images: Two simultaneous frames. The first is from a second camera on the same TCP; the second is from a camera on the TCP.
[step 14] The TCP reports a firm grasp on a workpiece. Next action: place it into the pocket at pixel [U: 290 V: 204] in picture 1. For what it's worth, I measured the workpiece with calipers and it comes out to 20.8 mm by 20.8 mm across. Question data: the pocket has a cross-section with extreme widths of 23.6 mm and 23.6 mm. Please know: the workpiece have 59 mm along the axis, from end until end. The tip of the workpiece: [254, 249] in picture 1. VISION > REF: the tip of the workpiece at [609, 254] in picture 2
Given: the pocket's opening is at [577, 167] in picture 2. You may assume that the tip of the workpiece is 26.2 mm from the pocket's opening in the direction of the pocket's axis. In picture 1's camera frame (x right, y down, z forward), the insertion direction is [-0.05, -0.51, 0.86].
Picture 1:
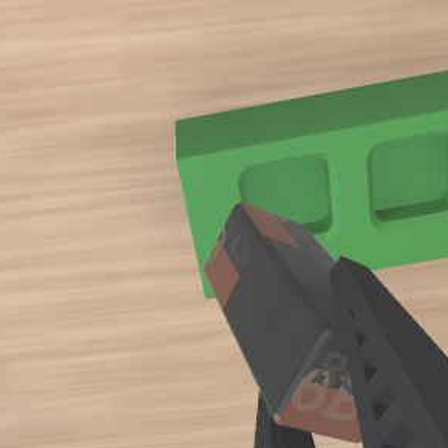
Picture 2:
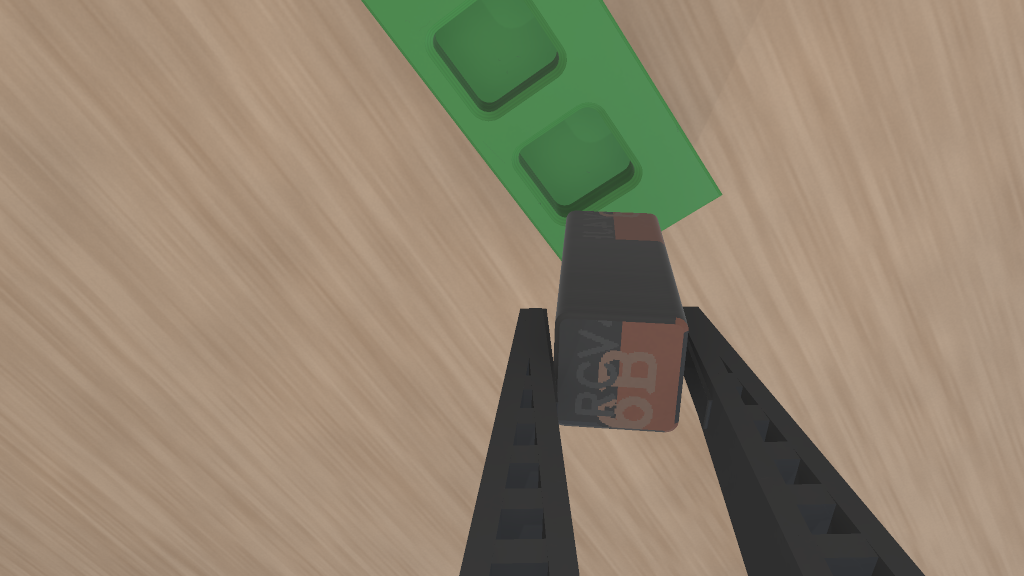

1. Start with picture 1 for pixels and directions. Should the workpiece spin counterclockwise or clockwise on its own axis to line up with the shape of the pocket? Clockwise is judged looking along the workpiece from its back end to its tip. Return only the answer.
Counterclockwise
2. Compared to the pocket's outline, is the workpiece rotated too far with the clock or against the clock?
with
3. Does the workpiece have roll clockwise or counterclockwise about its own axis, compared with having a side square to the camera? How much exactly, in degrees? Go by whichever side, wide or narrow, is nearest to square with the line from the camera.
Counterclockwise, 33°
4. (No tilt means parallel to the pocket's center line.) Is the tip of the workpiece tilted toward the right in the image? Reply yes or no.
no
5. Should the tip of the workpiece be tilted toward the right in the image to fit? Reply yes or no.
yes
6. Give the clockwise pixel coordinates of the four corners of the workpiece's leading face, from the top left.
[237, 202], [304, 228], [270, 292], [204, 271]
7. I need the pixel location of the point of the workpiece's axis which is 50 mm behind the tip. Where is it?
[328, 363]
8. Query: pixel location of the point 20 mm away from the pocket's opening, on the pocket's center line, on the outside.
[301, 236]
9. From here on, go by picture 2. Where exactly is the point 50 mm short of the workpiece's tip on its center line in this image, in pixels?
[616, 350]
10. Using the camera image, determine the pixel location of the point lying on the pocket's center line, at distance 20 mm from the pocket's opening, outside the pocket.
[584, 198]
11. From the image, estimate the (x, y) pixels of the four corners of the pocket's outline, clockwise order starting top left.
[513, 156], [591, 103], [640, 177], [564, 225]
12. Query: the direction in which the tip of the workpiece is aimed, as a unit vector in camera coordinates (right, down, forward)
[0.11, -0.36, 0.93]
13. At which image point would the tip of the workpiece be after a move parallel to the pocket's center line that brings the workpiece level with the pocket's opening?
[597, 207]
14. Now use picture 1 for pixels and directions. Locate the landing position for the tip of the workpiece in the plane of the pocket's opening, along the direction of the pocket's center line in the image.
[245, 206]
